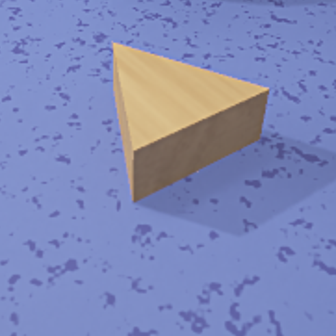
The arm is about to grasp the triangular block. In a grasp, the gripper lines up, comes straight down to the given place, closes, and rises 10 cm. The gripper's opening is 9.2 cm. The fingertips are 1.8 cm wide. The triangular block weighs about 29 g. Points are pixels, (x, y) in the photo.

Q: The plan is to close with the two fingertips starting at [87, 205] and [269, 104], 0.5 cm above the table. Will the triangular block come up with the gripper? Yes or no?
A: Yes
